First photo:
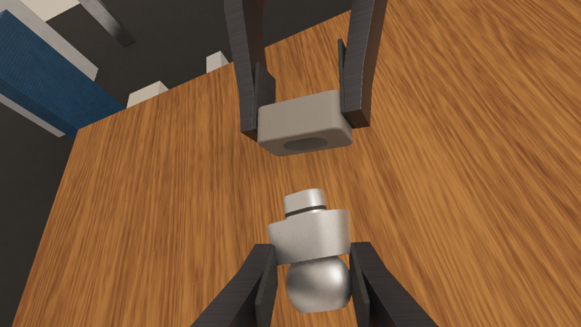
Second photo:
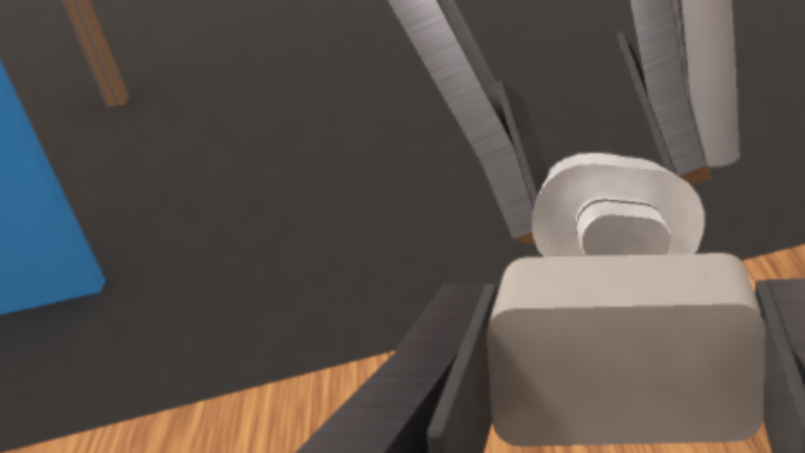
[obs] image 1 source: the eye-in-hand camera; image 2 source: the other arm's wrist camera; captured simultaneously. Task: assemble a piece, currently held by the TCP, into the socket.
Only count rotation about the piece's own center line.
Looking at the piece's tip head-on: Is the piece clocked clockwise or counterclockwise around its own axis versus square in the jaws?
Clockwise

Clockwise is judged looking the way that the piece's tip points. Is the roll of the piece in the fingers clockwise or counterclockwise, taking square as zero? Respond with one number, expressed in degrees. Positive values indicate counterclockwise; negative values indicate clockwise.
30

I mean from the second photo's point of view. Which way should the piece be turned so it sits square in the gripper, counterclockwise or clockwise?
Counterclockwise

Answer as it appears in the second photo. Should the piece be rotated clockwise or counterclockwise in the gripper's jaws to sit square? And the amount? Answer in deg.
Counterclockwise, 30°
